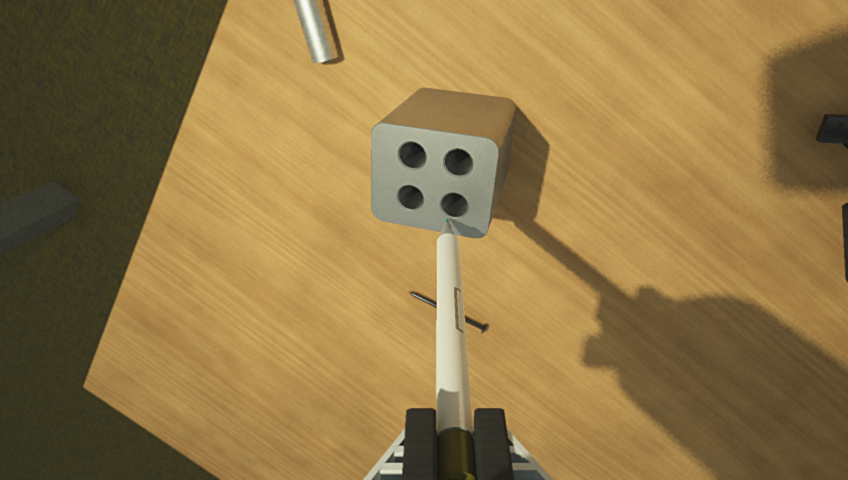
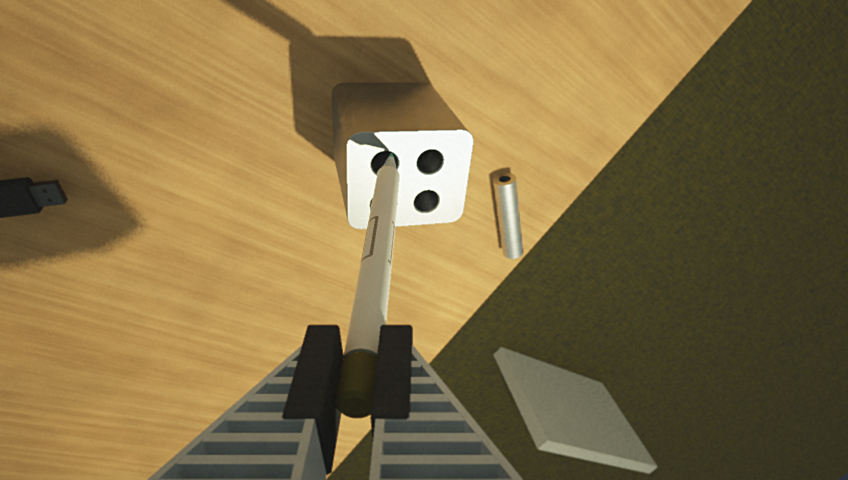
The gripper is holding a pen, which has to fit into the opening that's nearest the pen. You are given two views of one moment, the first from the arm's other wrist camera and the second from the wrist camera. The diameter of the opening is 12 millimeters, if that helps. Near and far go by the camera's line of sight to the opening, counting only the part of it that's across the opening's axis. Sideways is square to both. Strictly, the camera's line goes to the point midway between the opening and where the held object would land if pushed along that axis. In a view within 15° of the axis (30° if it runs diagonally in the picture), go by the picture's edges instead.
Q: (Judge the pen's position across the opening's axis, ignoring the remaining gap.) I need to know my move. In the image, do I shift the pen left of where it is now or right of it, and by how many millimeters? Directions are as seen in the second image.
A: Left of it, 4.3 mm
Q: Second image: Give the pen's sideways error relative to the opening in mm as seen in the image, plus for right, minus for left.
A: +4.3 mm
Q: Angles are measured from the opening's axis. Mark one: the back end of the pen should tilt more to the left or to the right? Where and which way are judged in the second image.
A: right
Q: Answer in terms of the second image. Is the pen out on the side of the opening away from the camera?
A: No
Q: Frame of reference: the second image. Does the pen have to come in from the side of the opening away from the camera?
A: No
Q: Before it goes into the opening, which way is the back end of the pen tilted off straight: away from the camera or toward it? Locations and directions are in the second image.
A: The back end is tilted 5° toward the camera.
